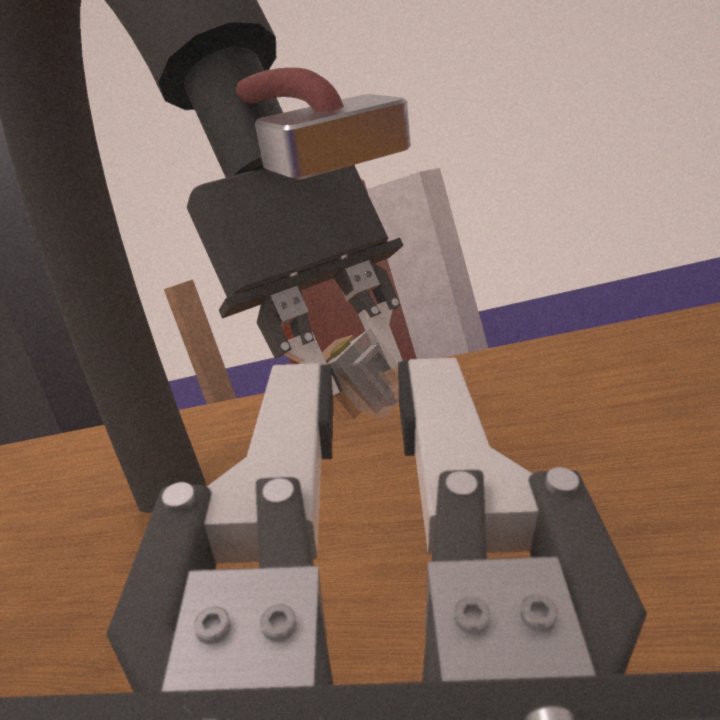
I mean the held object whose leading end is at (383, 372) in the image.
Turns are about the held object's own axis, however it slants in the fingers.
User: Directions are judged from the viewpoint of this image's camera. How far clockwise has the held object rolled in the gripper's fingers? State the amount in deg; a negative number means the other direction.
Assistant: -19

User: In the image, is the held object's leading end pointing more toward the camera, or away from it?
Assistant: toward

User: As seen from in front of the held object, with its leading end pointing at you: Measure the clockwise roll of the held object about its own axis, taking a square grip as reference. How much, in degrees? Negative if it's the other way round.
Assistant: -19

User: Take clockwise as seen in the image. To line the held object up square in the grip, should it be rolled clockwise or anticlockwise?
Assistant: clockwise
